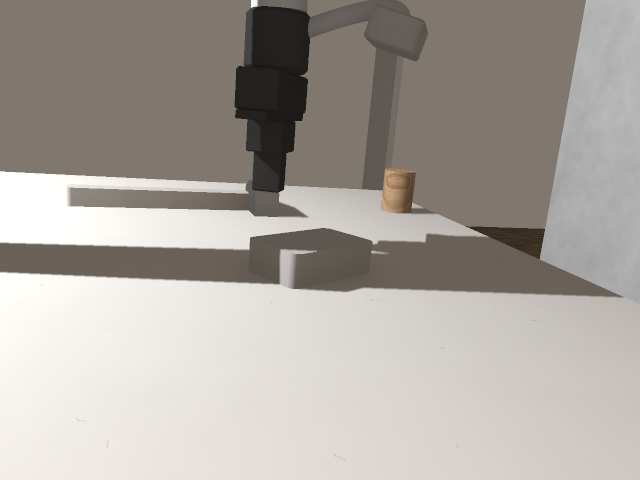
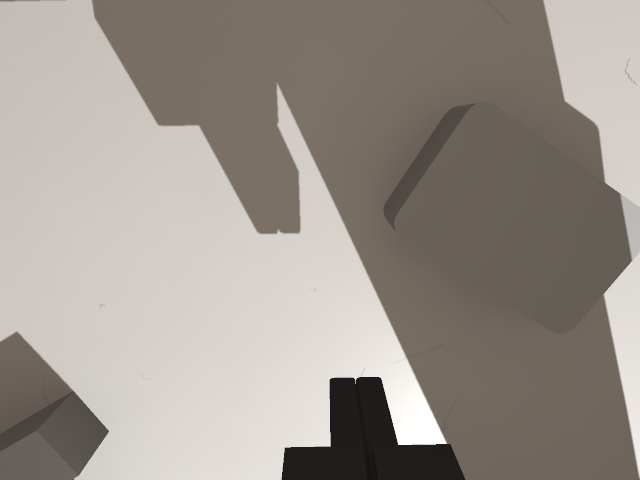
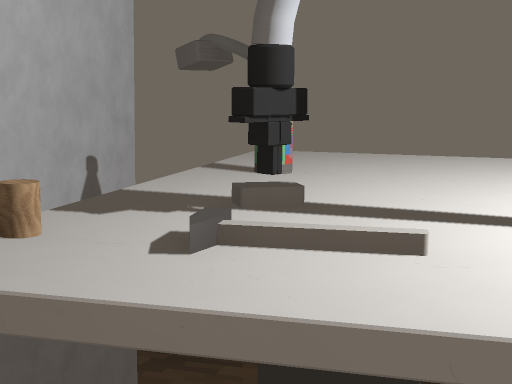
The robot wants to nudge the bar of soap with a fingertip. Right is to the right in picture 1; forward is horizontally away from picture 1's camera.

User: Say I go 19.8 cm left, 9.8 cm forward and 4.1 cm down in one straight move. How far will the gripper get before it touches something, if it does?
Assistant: About 19.0 cm
